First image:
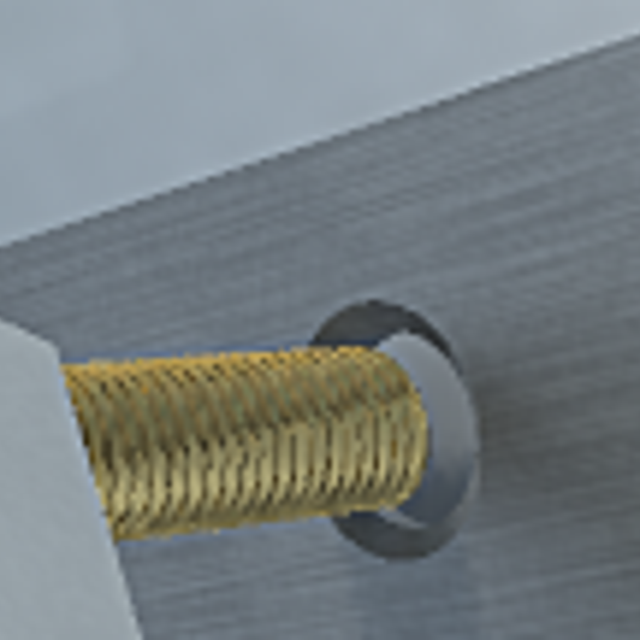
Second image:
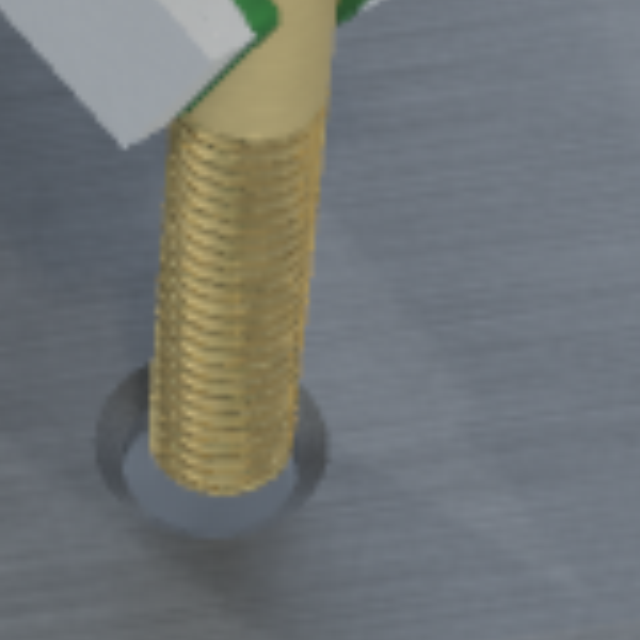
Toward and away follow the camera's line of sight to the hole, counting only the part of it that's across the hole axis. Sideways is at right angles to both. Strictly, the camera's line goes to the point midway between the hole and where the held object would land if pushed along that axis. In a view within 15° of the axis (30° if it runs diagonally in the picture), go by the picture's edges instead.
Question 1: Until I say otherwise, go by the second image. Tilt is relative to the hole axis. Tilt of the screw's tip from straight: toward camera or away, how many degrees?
Toward, 2°
